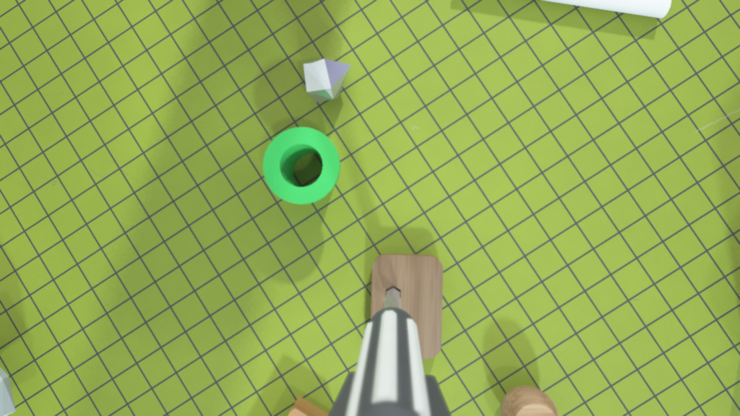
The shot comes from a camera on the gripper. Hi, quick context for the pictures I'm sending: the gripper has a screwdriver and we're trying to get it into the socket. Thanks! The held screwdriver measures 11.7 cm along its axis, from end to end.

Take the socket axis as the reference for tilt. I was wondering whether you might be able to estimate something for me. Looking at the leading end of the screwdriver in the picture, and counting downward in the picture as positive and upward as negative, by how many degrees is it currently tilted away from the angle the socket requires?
-4°
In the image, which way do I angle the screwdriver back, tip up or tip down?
Tip down
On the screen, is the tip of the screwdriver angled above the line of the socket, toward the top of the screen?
Yes
